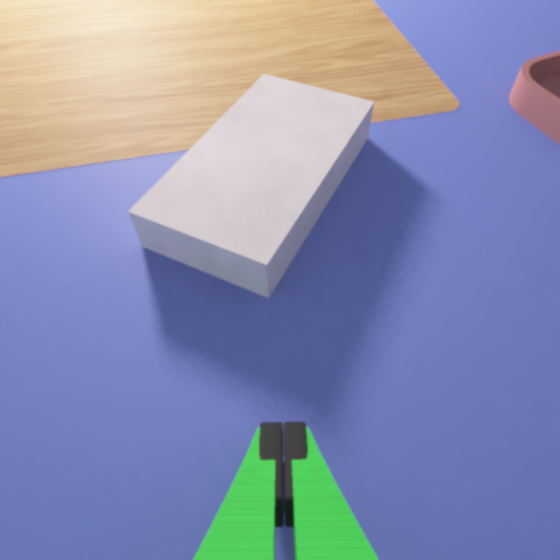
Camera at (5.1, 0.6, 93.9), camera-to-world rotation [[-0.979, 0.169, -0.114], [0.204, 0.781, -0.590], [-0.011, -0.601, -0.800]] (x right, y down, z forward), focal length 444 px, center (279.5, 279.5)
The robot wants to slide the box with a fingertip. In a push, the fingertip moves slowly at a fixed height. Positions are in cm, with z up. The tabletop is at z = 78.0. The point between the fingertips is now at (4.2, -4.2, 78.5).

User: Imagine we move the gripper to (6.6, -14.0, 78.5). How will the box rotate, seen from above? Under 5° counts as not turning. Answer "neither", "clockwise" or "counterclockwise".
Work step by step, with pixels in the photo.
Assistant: The push goes from (283, 433) to (188, 238).
In the photo, it goes mostly up.
The center of mass is at (265, 169). Projected to the push's height, it's at (266, 178).
The push's line passes left of the center of mass.
Pushing up, left of the center of mass, turns it clockwise.
Answer: clockwise
